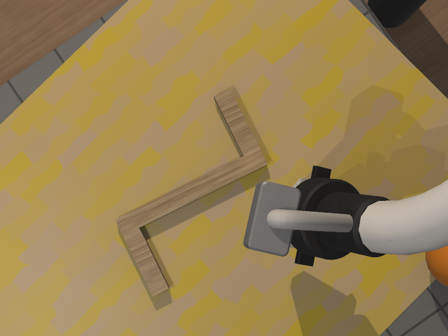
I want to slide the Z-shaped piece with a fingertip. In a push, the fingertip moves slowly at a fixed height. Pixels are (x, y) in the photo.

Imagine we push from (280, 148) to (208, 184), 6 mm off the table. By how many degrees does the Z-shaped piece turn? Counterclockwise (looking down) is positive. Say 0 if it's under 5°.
0
